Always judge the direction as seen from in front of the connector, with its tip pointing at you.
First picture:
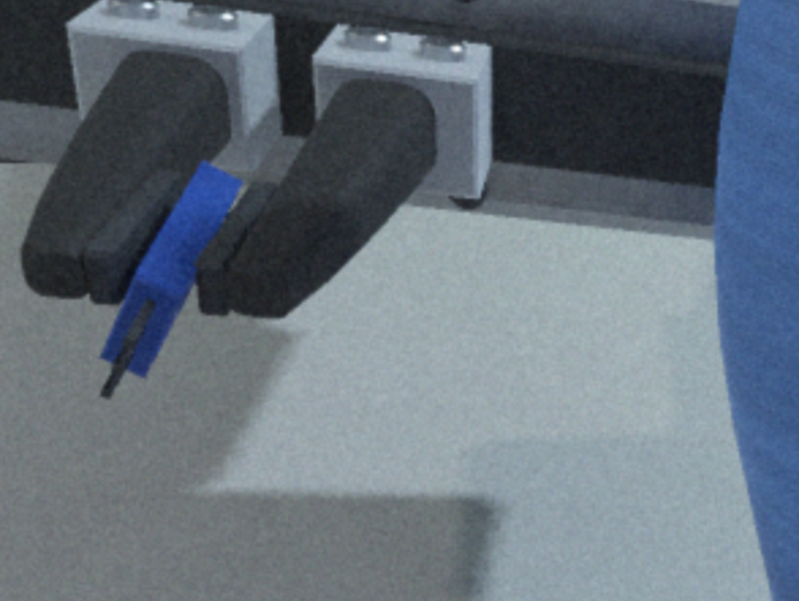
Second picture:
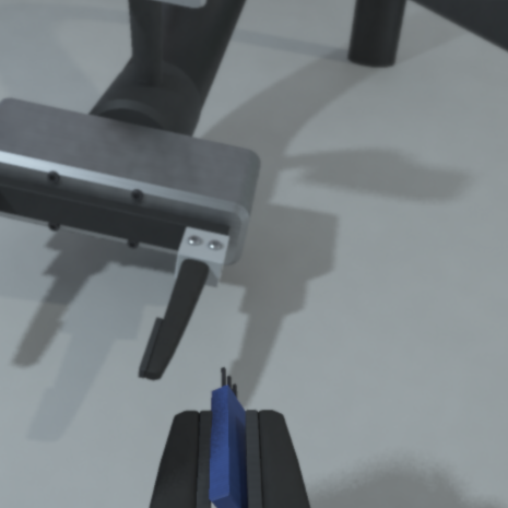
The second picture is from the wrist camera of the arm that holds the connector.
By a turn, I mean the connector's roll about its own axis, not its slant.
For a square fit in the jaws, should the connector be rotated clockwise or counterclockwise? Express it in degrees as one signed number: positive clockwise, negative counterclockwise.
-26
